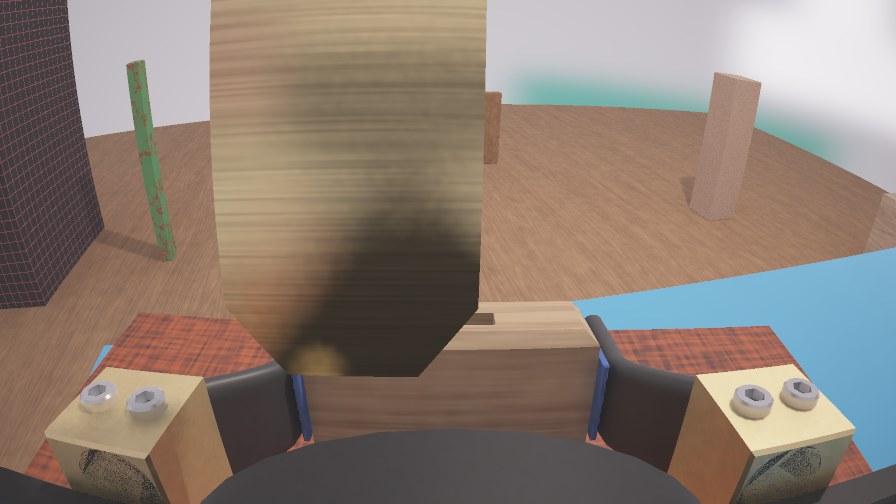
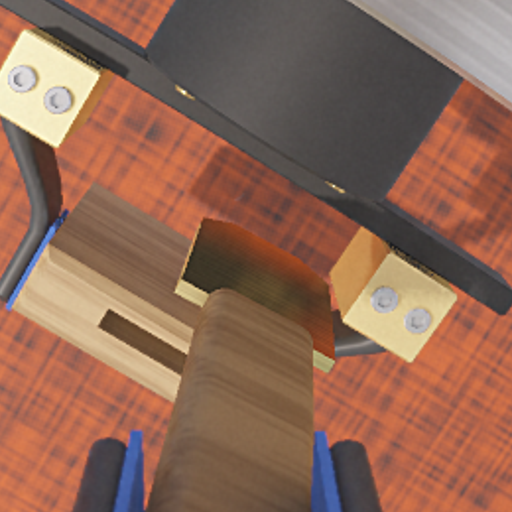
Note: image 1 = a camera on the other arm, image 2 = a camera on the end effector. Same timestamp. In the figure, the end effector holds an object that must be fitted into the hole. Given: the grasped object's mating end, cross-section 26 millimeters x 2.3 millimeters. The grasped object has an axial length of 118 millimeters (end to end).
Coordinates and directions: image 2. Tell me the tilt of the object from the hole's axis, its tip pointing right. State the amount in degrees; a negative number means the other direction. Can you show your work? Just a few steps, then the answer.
Tip at [265, 243]
50 mm back along its center line: [253, 347]
If it were straight, that would be at [266, 343]
The difference has a component of 11.8 px left
At about 7.13 px/mm, that's 11.8 / 7.13 = 1.7 mm
Its rear end leans asin(1.7 / 50) = 2° that way, so its tip points right
Answer: 2
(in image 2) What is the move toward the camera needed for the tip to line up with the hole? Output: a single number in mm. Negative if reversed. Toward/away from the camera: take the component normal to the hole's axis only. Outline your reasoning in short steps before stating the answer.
Image 2: tip at [265, 243], hole at [162, 352]
Image 1: tip at [353, 373], hole at [412, 319]
Let g be the gap along the axis, d the offset away from image 2's camera, and s the offset to the right in image 2
s ≈ 16.8 mm
In image 2 it looks -24.4 mm out along the axis: 0.39 g + 0.91 d - 0.1 s = -24.4
In image 1 it looks -5.7 mm out along the axis: 0.91 g + 0.4 d - 0.14 s = -5.7
Solving: g = 9.0 mm, d = -28.8 mm
Answer: -28.8
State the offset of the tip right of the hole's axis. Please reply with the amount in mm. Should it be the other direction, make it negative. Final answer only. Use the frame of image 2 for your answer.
16.8
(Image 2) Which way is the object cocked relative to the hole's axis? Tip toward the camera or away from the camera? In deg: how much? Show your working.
If it were straight, the object would be seen about 16° from end-on
It's seen about 17° from end-on
Its rear end leans 17 - 16 = 1° away from the camera, so its tip points toward the camera
Answer: Toward, 1°
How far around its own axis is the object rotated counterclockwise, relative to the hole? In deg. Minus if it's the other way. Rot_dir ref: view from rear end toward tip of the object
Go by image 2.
4
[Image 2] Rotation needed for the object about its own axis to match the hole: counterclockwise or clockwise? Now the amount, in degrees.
Clockwise, 4°
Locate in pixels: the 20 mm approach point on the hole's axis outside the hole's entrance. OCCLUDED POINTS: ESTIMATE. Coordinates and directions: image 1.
[408, 205]
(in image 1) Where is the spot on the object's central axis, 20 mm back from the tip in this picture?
[344, 186]
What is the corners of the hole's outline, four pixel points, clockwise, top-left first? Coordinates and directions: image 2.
[108, 308], [227, 378], [215, 395], [96, 326]
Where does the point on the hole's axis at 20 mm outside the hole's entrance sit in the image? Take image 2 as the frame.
[152, 393]
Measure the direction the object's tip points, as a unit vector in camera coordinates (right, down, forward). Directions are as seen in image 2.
[0.07, -0.34, 0.94]
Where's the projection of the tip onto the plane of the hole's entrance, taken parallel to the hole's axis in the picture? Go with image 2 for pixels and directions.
[265, 230]
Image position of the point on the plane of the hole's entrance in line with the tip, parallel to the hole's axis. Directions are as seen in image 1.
[360, 438]
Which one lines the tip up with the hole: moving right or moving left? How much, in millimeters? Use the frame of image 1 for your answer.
Right, 8.3 mm
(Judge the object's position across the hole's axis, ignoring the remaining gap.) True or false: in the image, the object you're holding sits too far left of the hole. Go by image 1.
True
